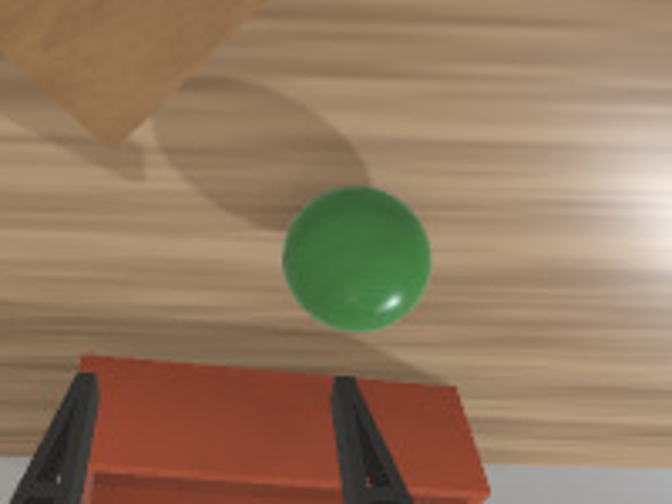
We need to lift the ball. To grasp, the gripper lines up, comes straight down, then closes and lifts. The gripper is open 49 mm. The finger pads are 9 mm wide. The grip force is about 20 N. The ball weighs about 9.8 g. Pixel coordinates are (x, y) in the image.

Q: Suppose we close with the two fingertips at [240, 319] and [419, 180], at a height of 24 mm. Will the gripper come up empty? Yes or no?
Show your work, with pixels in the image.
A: Way in: clear.
The fingers overlap it by 5 mm from their tips.
They meet a corner or a slope.
That's too steep for friction to hold.
Answer: Yes
